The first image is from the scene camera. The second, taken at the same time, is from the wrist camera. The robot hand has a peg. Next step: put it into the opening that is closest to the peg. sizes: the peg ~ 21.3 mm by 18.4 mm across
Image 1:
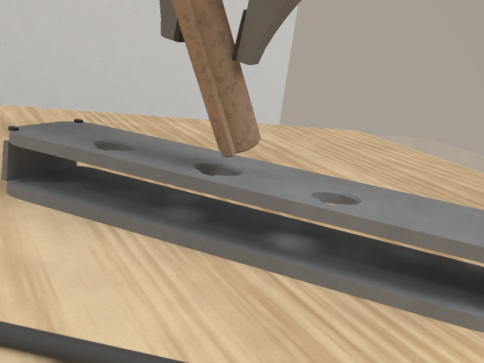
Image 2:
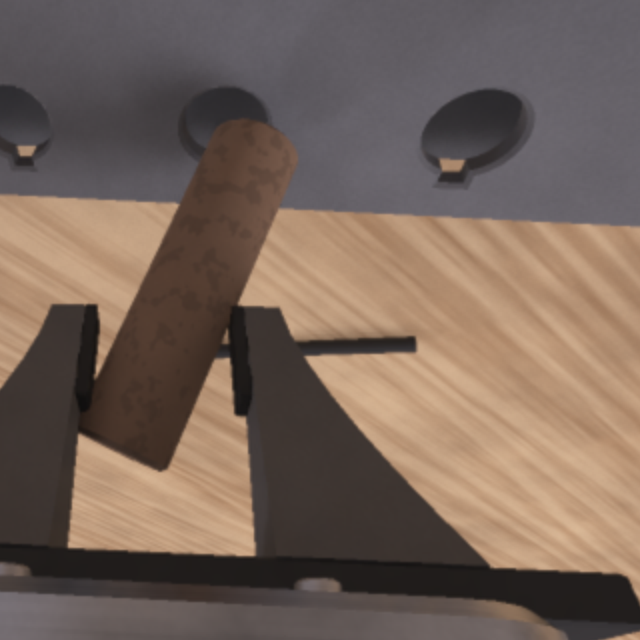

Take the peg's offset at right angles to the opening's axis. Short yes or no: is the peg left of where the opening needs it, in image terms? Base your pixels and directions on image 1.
No
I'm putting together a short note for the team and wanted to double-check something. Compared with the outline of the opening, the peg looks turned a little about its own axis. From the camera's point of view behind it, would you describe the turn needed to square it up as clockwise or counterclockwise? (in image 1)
Counterclockwise
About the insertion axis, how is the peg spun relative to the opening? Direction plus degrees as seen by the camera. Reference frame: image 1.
CW 2°
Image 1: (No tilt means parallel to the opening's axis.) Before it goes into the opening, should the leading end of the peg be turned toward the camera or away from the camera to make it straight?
toward
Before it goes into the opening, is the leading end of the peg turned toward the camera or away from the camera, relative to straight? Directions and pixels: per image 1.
away
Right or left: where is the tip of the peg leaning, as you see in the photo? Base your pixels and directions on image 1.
right
